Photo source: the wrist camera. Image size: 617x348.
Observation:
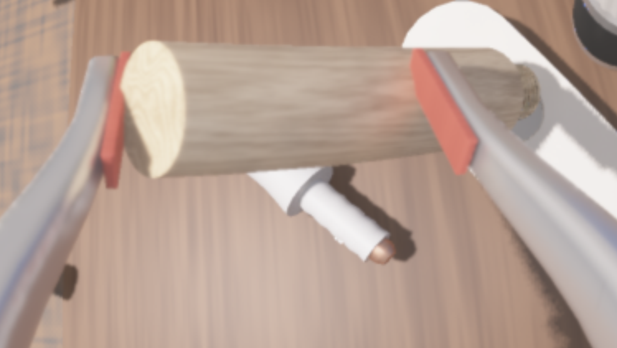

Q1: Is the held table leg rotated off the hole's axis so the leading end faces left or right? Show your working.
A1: Leading end at (517, 92)
50 mm back along its center line: (413, 101)
If it were straight, that would be at (517, 28)
The difference has a component of 117.1 px left
At about 4.74 px/mm, that's 117.1 / 4.74 = 24.7 mm
Its tail end leans asin(24.7 / 50) = 30° that way, so its leading end points right
Answer: Right
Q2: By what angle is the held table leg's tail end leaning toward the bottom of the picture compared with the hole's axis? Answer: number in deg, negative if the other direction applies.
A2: 9
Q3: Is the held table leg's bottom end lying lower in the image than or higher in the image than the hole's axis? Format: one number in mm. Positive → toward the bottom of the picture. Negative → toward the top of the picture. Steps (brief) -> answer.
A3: Leading end at (517, 92), hole at (514, 112)
Gap along the axis ≈ 3.9 mm
Pushed straight in, it lands at (516, 95)
Its miss has a component of 15.8 px toward the top of the picture
Scale that way ≈ 3.4 px/mm
Offset = 15.8 / 3.4 = 4.6 mm
Answer: -4.6
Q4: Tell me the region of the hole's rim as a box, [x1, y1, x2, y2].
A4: [485, 84, 542, 141]
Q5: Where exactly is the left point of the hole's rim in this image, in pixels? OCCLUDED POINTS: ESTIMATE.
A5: (486, 119)
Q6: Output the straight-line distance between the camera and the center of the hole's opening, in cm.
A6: 17.5 cm
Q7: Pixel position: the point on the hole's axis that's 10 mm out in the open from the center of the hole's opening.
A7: (514, 104)
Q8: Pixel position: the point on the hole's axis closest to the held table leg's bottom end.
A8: (514, 109)
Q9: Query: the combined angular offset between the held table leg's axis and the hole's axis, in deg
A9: 31°
